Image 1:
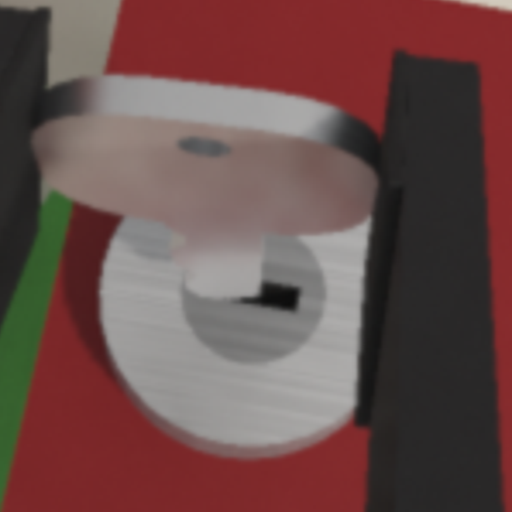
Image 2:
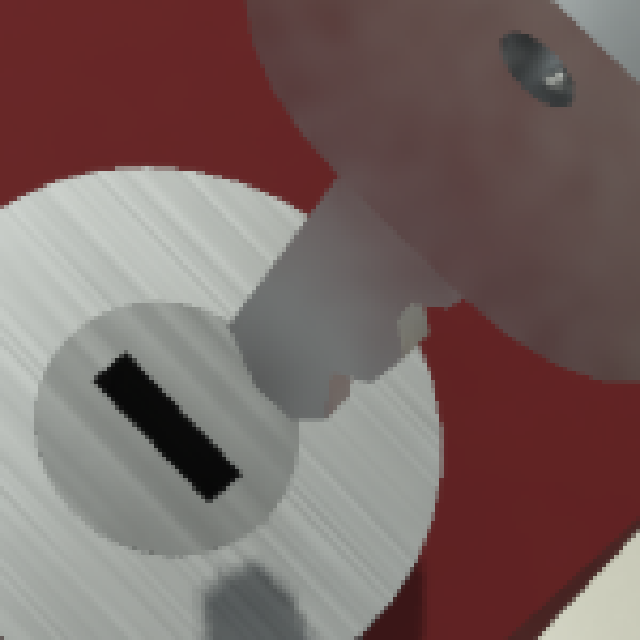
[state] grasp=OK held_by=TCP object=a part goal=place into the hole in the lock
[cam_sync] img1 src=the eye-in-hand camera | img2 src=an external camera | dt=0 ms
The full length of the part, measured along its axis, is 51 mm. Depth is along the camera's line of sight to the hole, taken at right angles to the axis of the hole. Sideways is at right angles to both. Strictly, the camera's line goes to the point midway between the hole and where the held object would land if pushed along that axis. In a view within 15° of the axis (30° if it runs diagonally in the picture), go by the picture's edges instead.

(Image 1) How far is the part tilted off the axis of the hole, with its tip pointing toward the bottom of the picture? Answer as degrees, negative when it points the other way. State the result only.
0

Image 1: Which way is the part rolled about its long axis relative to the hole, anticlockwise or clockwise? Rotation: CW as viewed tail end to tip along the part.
anticlockwise

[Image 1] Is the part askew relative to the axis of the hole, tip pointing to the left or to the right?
right

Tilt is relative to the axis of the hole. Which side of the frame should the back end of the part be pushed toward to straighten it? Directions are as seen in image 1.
Right

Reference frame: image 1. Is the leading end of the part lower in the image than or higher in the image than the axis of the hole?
lower
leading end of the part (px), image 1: (215, 288)
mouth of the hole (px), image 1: (253, 292)
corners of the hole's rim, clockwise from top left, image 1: (210, 271), (301, 287), (296, 312), (205, 296)
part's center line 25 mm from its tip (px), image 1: (211, 211)
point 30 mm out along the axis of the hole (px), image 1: (271, 202)
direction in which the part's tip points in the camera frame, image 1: [-0.07, 0.42, 0.91]
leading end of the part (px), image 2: (284, 390)
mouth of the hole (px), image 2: (166, 427)
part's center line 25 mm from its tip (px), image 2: (420, 221)
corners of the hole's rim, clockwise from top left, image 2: (91, 380), (125, 351), (242, 474), (208, 504)
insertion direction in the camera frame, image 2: [-0.14, 0.33, 0.93]
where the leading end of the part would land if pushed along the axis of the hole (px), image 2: (248, 446)
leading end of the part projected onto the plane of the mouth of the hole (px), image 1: (212, 311)

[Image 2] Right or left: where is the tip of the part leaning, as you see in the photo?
left

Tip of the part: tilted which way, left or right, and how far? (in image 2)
2° to the left
